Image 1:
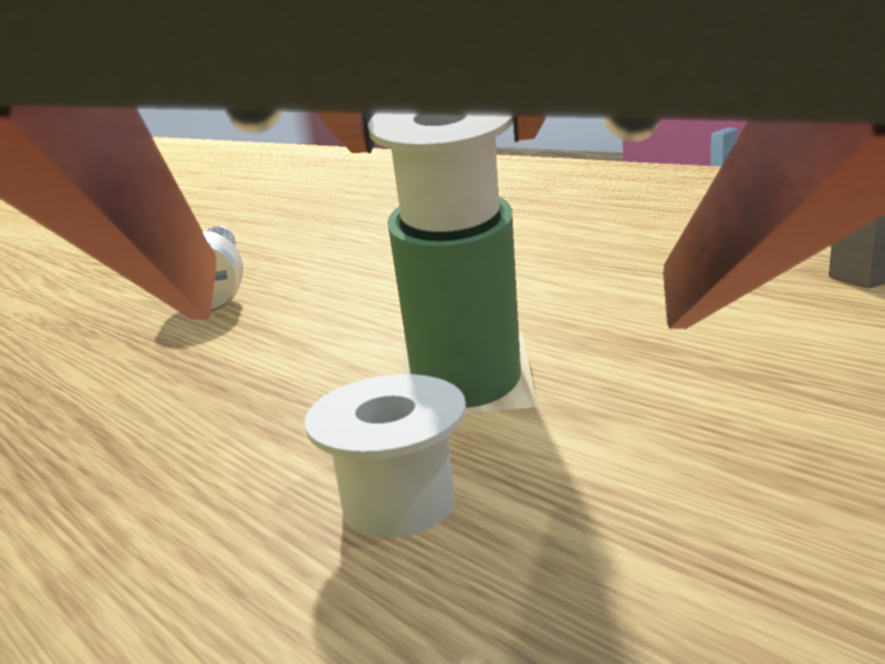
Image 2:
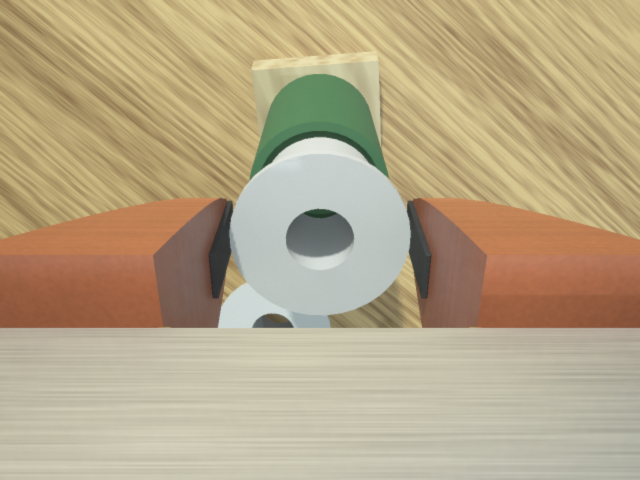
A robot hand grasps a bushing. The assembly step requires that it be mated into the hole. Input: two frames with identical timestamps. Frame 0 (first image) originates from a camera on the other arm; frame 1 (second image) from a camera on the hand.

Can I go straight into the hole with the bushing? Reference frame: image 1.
Yes. It's lined up and straight, so push it straight in.
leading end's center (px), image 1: (449, 208)
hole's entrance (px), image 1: (449, 215)
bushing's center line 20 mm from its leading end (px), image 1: (442, 134)
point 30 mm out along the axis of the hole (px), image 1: (438, 102)
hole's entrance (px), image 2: (319, 190)
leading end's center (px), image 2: (320, 192)
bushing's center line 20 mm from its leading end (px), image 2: (320, 230)
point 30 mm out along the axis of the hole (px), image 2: (319, 249)
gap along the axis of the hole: 2.0 mm
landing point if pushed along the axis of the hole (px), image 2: (320, 188)
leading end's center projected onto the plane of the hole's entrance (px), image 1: (450, 215)
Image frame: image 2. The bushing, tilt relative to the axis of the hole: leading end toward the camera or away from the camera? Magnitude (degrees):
0°
